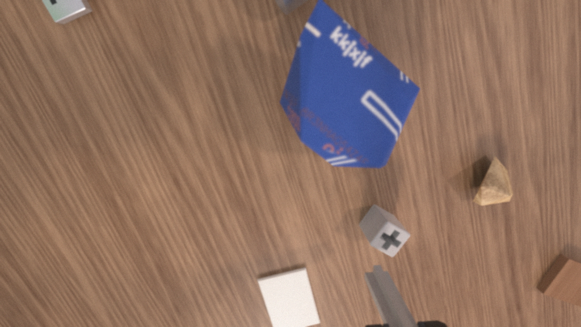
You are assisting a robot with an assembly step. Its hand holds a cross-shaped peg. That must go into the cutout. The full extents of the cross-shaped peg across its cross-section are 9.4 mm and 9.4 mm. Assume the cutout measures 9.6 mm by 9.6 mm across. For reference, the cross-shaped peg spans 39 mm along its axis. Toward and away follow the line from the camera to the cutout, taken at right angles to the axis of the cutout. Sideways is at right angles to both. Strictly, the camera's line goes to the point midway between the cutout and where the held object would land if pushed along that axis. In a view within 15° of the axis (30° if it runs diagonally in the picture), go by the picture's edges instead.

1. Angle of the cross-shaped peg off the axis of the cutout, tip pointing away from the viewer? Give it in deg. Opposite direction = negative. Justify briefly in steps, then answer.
If it were straight, the cross-shaped peg would be seen about 42° from end-on
It's seen about 44° from end-on
Its back end leans 44 - 42 = 2° away from the viewer, so its tip points toward the viewer
=> -2
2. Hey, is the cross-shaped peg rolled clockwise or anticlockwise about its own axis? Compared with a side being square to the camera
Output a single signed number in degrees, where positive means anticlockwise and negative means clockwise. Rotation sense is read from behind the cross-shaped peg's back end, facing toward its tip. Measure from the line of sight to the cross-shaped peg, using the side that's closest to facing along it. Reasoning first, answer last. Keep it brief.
Across its tip, its midline runs from (364, 275) to (387, 273)
Square to the camera, that would run from (365, 279) to (386, 269)
So it's rolled about 25° clockwise
=> -25
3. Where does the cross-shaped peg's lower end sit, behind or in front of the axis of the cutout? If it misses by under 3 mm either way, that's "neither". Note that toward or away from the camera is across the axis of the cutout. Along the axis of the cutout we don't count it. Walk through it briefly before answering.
Tip at (375, 274), cutout at (390, 240)
Gap along the axis ≈ 6.1 mm
Pushed straight in, it lands at (371, 265)
Its miss has a component of 12.6 px away from the viewer
Scale that way ≈ 2.0 px/mm
Offset = 12.6 / 2.0 = 6.3 mm
=> Behind
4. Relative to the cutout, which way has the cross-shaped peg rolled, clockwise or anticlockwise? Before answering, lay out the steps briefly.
Across its tip, its midline runs from (364, 275) to (387, 273)
Matched to the cutout, that would run from (366, 270) to (384, 279)
So it's rolled about 33° anticlockwise
=> Anticlockwise
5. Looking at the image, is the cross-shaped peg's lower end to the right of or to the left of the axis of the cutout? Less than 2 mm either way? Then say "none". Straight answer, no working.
Left
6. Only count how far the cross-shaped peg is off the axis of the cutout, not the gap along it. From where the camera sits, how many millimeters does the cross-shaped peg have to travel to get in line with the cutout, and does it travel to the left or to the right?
12.5 mm, to the right
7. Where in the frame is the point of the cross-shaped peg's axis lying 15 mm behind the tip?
(390, 303)
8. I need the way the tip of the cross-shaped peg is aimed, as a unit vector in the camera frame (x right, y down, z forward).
[-0.06, -0.33, 0.94]
